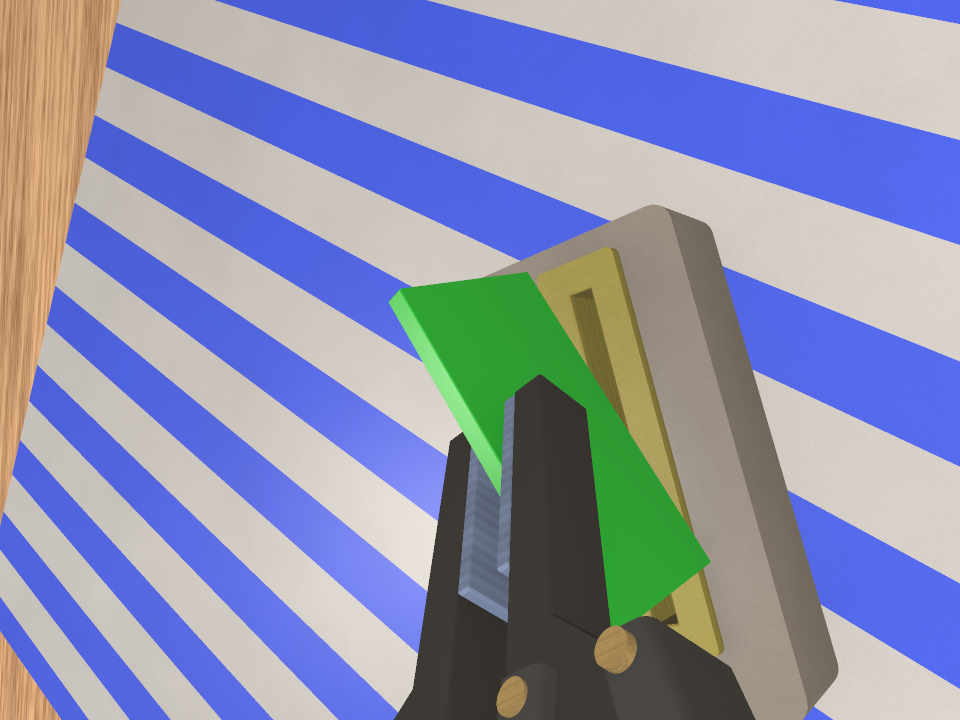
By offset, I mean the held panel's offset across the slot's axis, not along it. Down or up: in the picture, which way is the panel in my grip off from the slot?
up
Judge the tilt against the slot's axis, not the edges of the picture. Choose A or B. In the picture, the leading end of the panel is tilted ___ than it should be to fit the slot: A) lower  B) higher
B
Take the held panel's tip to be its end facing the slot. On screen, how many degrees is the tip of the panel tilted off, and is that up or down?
8.6°, up
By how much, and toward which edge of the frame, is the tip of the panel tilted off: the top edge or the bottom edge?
8.6° toward the top edge
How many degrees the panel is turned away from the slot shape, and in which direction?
16.6° counterclockwise
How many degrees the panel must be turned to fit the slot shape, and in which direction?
16.6° clockwise
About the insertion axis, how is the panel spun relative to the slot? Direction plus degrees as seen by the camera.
CCW 16.6°
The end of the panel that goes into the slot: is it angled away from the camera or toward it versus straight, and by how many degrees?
Toward the camera, 6.1°
